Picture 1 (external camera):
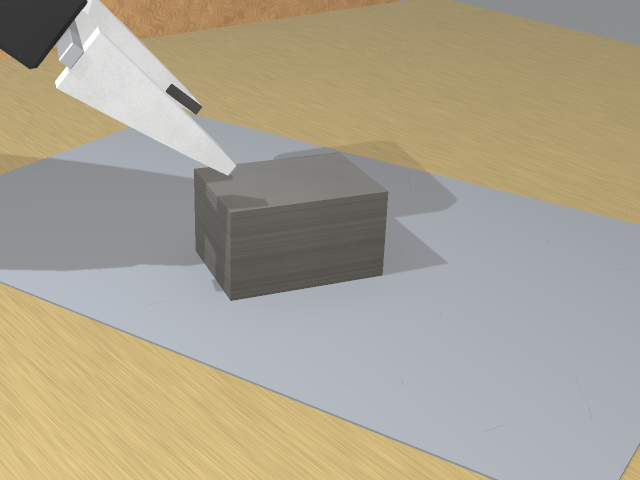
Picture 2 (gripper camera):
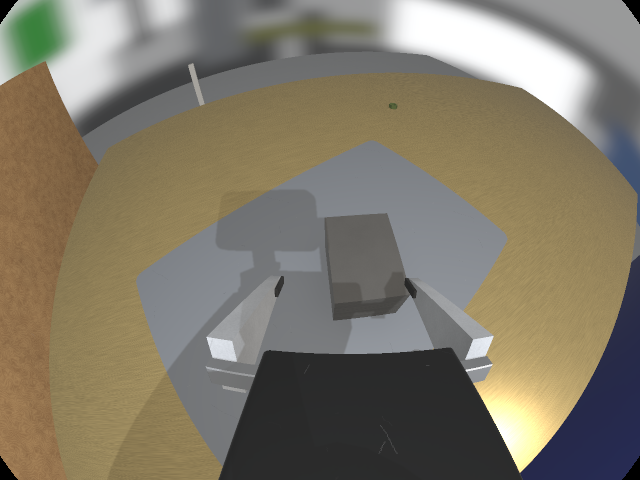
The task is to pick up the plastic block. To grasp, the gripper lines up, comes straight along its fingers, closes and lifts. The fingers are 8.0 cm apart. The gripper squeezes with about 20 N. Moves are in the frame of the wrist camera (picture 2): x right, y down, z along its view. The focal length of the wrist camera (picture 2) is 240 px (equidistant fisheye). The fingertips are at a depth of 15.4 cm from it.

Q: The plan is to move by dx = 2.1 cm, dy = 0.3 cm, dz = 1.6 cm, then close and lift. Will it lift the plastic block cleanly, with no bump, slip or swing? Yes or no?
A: No

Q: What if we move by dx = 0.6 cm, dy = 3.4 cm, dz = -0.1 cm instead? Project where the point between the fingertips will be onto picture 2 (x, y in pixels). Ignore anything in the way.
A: (352, 330)

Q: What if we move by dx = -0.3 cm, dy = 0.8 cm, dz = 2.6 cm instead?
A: (337, 286)
